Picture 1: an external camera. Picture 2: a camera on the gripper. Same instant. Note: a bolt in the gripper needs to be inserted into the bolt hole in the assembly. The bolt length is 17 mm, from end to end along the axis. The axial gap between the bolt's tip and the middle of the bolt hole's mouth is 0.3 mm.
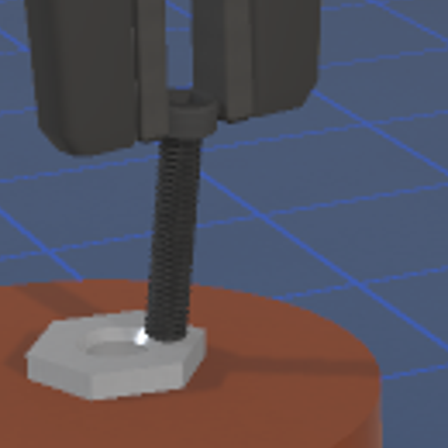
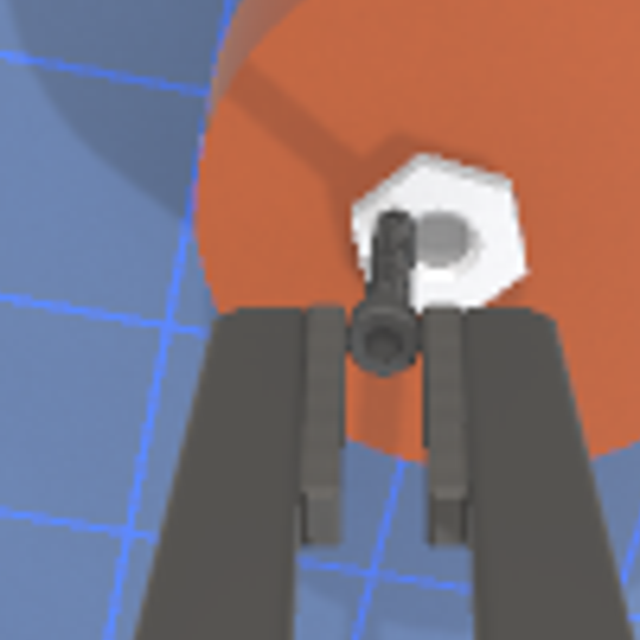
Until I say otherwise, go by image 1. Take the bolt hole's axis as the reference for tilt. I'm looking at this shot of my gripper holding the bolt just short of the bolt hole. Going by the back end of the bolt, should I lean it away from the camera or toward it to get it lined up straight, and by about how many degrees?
Away from the camera, 3°

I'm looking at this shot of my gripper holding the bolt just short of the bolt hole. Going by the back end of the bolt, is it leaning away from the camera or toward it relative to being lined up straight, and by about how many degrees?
Toward the camera, 3°

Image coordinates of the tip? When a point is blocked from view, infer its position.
(165, 334)

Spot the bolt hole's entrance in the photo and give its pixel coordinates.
(116, 341)

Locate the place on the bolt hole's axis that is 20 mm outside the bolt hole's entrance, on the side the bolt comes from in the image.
(108, 58)

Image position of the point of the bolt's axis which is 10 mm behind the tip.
(176, 197)

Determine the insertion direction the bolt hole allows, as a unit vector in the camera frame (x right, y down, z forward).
[0.01, 0.98, 0.20]

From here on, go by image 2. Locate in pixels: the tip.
(395, 228)

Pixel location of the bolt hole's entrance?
(439, 246)

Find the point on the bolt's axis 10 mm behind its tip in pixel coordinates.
(388, 292)

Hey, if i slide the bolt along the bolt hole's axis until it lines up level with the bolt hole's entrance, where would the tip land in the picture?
(395, 225)

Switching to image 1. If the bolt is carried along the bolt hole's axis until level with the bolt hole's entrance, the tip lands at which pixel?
(165, 338)

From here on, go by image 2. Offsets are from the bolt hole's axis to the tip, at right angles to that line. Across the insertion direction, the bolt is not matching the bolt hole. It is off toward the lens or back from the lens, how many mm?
Toward the lens, 2 mm.

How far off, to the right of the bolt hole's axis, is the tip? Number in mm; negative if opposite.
-3
